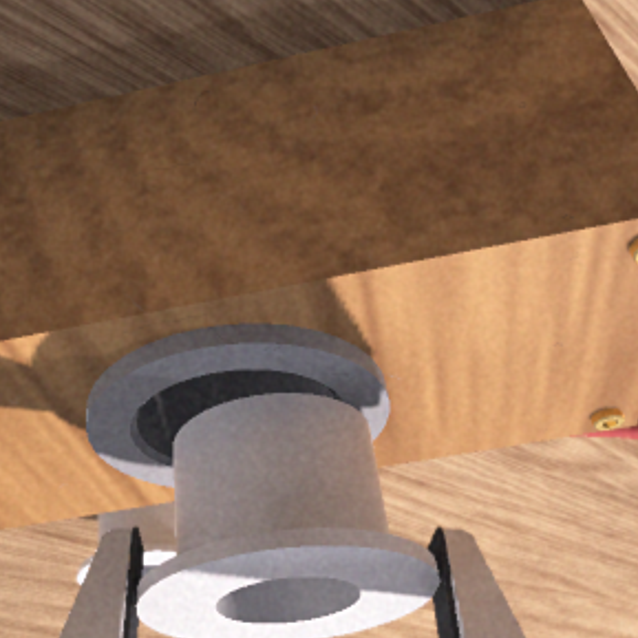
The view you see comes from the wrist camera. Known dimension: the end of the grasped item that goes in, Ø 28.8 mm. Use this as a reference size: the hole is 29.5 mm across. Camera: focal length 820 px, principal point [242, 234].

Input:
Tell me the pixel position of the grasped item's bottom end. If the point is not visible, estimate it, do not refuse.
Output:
[271, 443]
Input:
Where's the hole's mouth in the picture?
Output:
[239, 427]
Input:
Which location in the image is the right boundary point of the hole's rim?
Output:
[340, 417]
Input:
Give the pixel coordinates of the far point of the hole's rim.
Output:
[244, 470]
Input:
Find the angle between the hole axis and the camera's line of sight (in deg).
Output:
62°
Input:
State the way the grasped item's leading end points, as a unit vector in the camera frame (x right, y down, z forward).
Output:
[-0.07, -0.76, 0.65]
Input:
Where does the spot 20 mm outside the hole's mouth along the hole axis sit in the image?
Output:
[250, 567]
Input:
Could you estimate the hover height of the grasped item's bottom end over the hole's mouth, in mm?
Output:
2 mm
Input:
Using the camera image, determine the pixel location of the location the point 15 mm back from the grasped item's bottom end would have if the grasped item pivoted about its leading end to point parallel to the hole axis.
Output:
[282, 546]
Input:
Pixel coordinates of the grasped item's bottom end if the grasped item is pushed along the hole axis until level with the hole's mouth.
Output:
[270, 432]
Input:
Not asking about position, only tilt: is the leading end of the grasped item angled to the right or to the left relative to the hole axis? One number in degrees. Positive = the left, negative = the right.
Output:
0
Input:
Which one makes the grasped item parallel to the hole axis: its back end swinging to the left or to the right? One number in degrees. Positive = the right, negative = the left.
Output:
0
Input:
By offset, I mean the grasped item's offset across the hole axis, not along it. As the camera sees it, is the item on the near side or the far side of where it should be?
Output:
the far side
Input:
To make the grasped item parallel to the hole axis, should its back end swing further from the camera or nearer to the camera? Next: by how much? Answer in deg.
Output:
0°
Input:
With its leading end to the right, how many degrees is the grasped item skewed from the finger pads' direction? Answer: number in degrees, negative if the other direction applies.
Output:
-4
